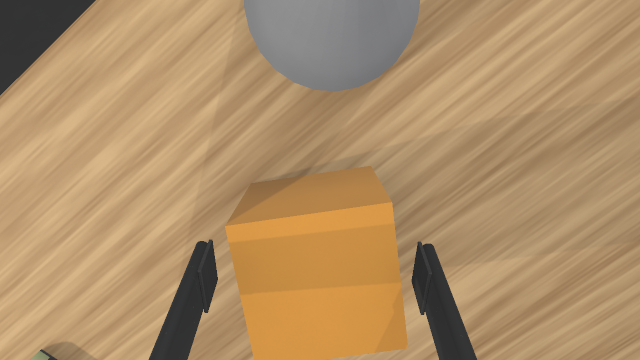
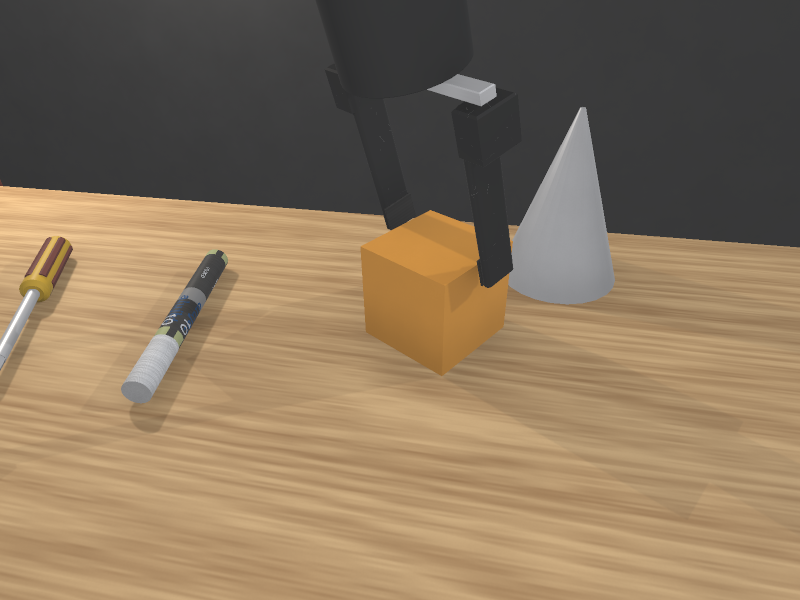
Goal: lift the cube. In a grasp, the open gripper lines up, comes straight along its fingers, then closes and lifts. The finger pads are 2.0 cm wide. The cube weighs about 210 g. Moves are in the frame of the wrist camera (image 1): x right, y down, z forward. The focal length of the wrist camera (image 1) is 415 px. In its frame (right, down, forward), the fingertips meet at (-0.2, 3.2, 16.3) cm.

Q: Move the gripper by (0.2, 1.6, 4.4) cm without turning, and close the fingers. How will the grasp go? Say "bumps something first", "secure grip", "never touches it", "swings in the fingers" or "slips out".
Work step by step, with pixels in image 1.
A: Open fingertips: (241, 275) and (398, 277)
Their height above the table: 1.6 cm
Way in: clear.
The fingers overlap it by 4.8 cm from their tips.
Width at the pads: 6.4 cm
Once gripped, the pads press on it head-on.
Weight: about 210 g
Center of mass: (319, 255)
The pads can hold that.
Answer: secure grip

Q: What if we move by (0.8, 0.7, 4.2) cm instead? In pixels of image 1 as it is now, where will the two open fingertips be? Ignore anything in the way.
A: (252, 258) and (410, 260)

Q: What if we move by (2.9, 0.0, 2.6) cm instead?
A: (294, 248) and (466, 250)

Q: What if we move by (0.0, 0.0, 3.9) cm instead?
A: (235, 244) and (396, 245)
